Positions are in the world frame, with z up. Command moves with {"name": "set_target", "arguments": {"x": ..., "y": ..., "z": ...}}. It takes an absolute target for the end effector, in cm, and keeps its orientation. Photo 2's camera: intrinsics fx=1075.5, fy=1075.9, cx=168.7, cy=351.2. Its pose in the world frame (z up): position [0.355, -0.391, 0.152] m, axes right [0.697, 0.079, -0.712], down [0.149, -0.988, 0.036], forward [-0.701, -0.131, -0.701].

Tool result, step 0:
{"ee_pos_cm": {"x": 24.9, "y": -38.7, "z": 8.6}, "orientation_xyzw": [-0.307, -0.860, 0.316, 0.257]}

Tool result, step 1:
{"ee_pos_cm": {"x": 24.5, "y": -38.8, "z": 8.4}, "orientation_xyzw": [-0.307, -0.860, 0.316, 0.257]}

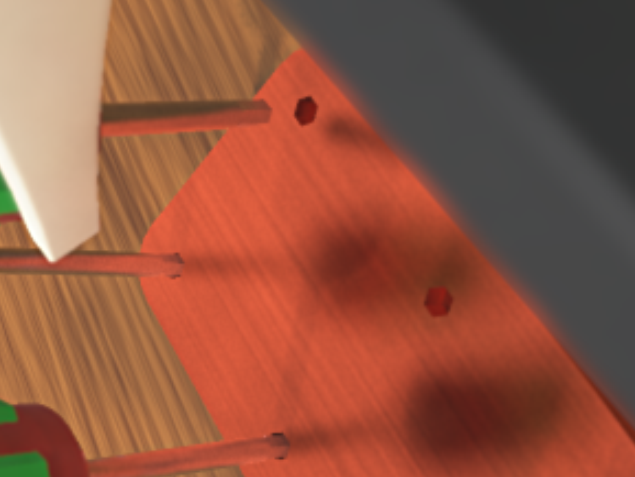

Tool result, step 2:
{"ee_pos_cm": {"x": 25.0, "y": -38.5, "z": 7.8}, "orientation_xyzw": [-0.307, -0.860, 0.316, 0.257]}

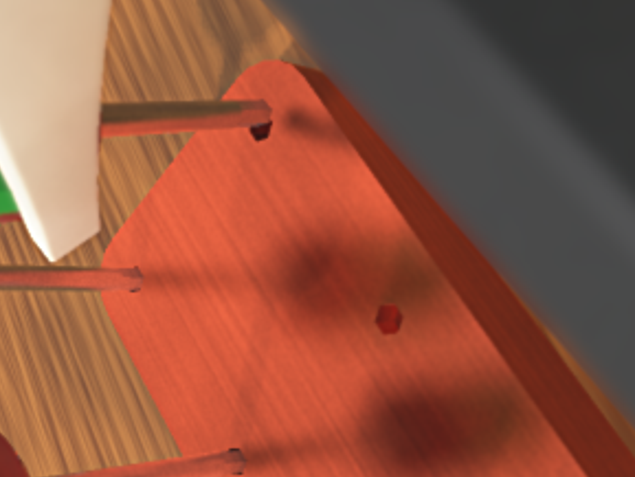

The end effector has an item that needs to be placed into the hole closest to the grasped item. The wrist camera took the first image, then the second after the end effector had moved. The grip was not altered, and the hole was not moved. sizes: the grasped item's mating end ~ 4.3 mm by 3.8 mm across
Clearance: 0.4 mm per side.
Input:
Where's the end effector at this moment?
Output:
{"x": 25.0, "y": -38.5, "z": 7.8}
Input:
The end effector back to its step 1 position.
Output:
{"name": "set_target", "arguments": {"x": 24.5, "y": -38.8, "z": 8.4}}
